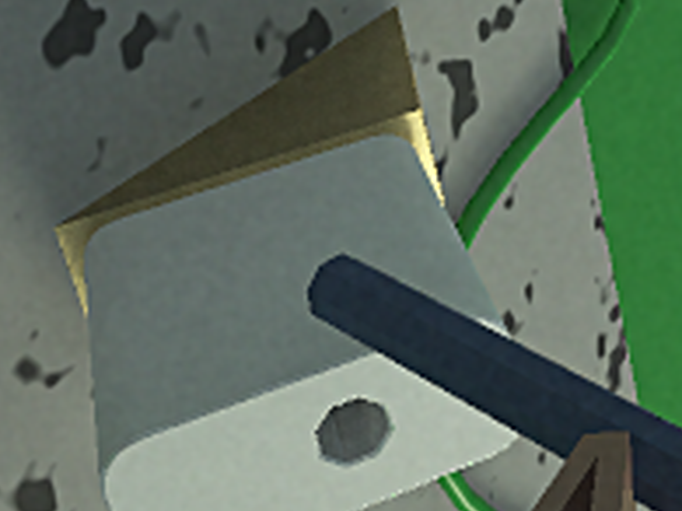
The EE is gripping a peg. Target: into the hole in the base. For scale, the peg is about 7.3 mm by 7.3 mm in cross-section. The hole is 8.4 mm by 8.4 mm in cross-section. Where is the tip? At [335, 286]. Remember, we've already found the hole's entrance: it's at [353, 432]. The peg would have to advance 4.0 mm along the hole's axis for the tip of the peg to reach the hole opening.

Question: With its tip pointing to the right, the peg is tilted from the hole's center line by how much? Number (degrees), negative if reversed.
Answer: -26
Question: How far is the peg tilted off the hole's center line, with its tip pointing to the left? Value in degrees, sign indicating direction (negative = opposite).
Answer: 26
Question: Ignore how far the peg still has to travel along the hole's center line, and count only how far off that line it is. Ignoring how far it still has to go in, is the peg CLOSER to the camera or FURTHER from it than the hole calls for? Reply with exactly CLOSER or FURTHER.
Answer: CLOSER
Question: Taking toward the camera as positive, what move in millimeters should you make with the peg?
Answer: -22.6 mm
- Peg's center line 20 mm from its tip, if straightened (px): [370, 388]
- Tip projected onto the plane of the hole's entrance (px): [329, 268]
